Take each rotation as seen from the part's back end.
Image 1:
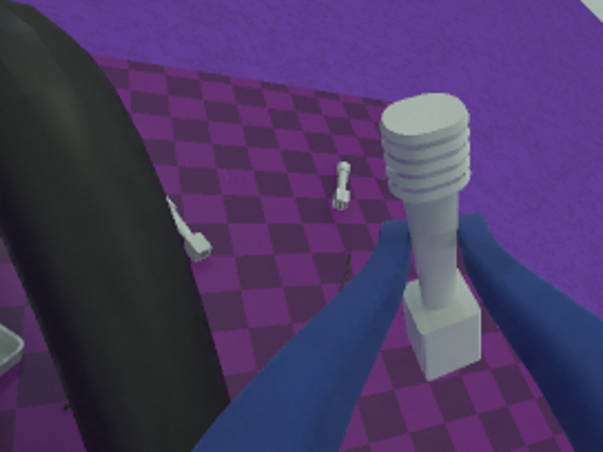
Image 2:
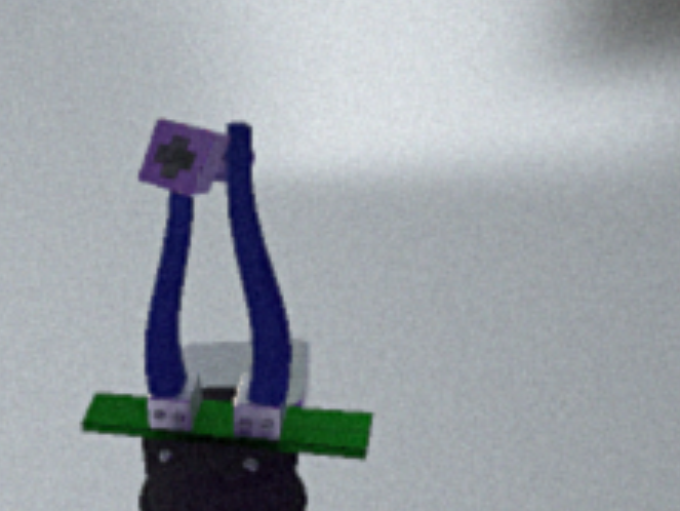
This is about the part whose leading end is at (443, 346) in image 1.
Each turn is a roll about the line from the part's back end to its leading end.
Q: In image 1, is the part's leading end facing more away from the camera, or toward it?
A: away
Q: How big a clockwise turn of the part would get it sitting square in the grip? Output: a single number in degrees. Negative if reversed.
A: +18
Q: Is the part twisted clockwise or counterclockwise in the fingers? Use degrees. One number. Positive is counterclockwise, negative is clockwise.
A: +18
